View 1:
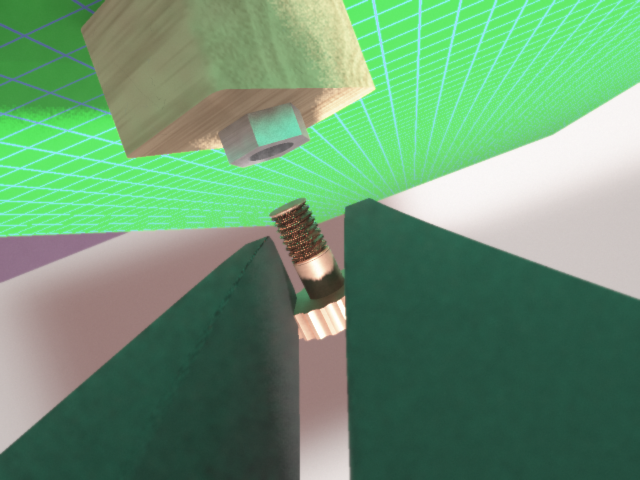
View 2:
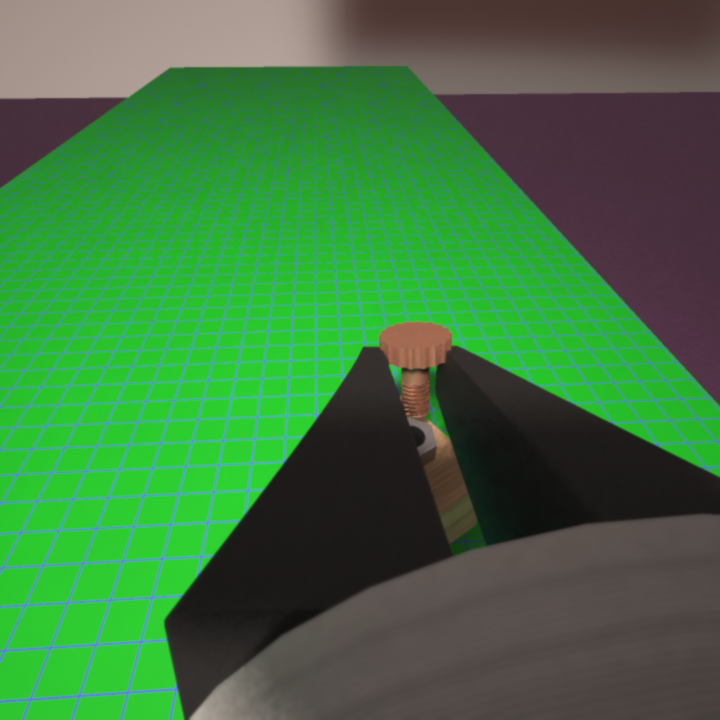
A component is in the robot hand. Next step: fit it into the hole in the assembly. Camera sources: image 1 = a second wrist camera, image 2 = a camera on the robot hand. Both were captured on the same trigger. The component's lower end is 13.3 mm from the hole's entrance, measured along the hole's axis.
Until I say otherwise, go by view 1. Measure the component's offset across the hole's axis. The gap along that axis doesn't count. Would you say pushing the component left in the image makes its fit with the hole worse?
Yes

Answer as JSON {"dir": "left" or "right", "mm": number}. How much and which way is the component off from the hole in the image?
{"dir": "left", "mm": 0.9}

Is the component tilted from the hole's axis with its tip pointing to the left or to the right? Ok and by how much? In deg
Left, 6°

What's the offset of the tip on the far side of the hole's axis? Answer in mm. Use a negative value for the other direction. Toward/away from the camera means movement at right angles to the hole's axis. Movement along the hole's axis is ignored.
+0.2

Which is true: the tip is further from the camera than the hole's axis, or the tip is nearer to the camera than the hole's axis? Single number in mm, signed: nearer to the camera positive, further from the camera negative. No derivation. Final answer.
-0.2

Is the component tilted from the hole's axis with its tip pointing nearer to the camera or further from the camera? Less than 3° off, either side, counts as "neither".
Nearer

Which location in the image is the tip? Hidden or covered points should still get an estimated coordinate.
(286, 205)

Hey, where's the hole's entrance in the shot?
(271, 151)

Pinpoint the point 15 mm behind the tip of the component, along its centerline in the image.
(313, 261)

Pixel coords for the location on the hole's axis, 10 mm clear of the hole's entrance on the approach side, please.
(285, 191)

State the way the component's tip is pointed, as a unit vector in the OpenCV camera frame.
[-0.42, -0.88, -0.20]

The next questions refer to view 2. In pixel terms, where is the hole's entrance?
(410, 436)

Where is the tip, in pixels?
(415, 411)

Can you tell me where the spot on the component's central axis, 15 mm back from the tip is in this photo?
(415, 374)

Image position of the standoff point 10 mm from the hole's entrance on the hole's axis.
(412, 417)

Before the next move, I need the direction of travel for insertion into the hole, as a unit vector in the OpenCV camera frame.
[0.00, 0.76, 0.65]

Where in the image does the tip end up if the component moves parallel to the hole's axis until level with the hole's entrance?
(412, 436)

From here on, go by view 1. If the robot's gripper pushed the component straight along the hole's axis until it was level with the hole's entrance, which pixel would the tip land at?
(267, 153)

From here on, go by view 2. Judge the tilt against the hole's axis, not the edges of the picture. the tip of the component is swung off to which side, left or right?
right

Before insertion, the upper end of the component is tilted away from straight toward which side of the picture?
Left

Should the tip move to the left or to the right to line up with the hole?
Left

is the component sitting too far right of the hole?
yes
